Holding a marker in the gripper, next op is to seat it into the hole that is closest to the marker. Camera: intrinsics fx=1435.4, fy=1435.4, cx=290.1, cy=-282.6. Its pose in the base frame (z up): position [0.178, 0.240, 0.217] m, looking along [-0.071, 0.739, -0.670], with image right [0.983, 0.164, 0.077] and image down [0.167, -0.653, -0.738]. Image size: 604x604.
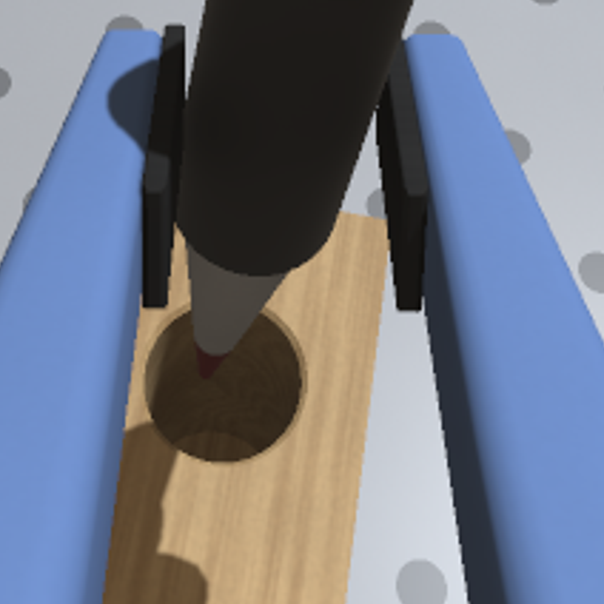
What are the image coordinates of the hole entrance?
[223, 377]
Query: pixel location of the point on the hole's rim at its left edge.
[144, 370]
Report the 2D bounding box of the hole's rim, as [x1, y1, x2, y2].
[144, 300, 301, 460]
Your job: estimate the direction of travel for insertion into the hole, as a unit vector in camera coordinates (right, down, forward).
[-0.08, 0.74, 0.67]
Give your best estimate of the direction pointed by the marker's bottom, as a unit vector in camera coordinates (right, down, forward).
[-0.16, 0.74, 0.65]
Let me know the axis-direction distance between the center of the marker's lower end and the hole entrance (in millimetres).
7 mm
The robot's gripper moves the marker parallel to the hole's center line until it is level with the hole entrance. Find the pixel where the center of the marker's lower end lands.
[203, 396]
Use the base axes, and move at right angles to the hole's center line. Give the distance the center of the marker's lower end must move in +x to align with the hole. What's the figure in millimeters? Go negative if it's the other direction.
2
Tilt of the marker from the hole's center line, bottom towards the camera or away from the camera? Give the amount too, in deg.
Towards, 1°
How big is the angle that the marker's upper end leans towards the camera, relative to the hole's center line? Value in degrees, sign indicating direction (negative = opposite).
-1
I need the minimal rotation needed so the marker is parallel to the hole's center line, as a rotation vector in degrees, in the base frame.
[2, -5, 0]
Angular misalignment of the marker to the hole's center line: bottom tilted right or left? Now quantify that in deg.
Left, 5°
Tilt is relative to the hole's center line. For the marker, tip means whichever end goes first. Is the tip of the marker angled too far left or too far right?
Too far left
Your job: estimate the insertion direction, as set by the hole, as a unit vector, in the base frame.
[0.00, 0.00, -1.00]
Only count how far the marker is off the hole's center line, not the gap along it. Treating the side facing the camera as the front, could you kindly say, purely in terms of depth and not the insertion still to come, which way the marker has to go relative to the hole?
Toward the back
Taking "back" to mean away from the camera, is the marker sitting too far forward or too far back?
too far forward
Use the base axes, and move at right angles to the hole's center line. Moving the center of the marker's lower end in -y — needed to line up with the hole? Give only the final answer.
No
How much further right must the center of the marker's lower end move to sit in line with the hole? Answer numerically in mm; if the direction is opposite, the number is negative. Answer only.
2
